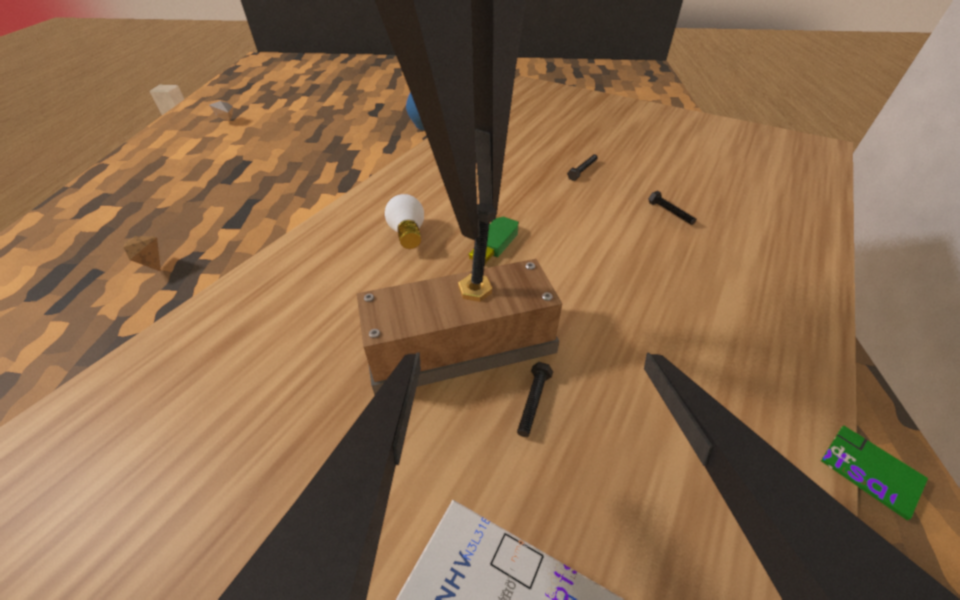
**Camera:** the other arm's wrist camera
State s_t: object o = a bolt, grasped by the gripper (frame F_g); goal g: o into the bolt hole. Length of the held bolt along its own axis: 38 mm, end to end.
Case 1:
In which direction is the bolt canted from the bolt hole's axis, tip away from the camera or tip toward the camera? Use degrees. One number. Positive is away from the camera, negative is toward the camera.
-8
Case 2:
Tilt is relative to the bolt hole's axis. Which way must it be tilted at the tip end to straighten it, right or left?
right
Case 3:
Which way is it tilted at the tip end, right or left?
left
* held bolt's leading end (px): [476, 281]
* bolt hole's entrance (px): [475, 284]
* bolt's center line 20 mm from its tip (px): [480, 244]
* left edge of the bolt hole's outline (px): [468, 284]
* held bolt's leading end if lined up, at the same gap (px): [475, 280]
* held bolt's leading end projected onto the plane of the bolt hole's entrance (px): [476, 285]
